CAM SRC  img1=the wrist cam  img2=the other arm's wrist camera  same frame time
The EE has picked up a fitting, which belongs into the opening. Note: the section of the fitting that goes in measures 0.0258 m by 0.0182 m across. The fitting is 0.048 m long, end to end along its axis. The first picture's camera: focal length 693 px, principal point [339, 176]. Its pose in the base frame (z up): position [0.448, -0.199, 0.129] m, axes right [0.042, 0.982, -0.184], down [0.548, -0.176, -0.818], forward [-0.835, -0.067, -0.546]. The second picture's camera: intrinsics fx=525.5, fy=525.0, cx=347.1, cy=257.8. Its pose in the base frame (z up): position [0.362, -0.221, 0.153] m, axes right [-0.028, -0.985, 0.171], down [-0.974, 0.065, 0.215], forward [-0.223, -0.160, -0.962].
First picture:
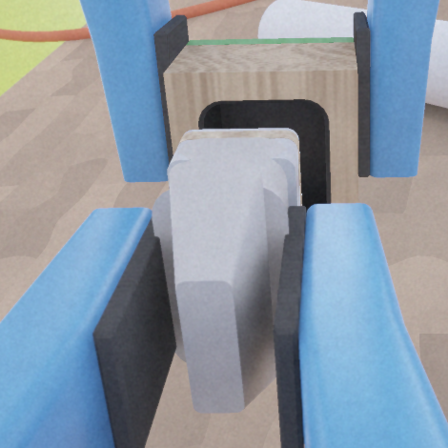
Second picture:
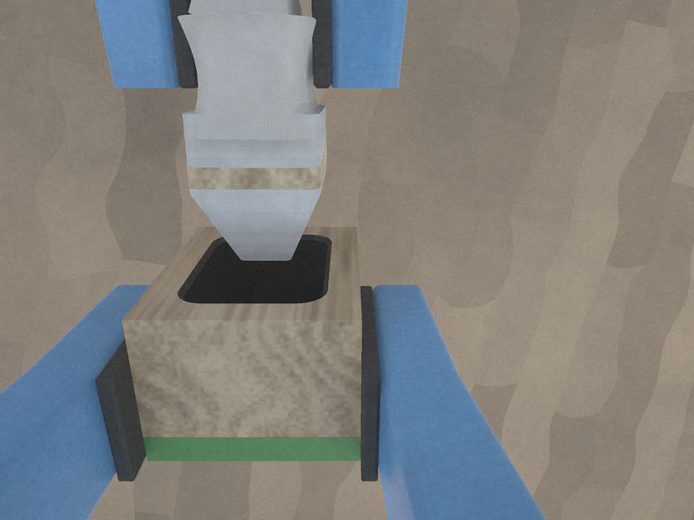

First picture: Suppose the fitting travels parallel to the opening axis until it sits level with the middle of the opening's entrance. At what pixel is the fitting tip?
[255, 160]

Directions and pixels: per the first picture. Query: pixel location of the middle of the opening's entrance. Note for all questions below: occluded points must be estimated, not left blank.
[267, 179]

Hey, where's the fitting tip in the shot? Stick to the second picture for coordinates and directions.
[270, 249]

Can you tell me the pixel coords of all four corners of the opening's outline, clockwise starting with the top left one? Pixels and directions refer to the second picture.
[220, 236], [328, 236], [321, 300], [177, 300]

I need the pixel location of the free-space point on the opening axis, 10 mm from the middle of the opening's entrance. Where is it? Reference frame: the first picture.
[262, 203]

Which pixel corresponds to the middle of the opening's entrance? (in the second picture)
[263, 263]

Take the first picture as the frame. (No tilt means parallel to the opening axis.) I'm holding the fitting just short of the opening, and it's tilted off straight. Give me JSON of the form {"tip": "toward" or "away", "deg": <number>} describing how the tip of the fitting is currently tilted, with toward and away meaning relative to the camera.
{"tip": "toward", "deg": 2.9}

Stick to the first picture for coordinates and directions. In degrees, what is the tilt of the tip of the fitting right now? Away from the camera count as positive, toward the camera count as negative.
-2.9°

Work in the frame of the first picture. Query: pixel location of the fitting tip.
[253, 169]

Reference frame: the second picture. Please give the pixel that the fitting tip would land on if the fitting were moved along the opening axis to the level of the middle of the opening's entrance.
[271, 272]

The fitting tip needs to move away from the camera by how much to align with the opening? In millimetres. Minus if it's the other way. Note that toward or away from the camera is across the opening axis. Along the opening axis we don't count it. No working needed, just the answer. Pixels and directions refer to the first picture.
+3.4

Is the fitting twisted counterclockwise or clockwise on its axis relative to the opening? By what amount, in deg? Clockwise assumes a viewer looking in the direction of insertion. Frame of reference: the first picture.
0.0 degrees

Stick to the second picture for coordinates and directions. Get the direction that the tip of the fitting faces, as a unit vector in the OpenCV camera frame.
[0.00, 0.95, 0.33]

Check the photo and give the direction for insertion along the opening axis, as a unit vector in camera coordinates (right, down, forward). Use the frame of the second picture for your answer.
[0.00, 0.93, 0.37]

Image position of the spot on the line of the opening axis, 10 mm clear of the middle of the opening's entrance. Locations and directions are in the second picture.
[260, 209]

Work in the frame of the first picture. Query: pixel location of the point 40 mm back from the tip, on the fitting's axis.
[221, 310]

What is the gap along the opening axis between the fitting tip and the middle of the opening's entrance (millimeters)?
4.3 mm

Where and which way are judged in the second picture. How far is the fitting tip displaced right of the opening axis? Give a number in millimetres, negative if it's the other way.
+1.3

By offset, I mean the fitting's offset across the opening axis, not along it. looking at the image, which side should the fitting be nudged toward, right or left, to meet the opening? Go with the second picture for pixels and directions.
left
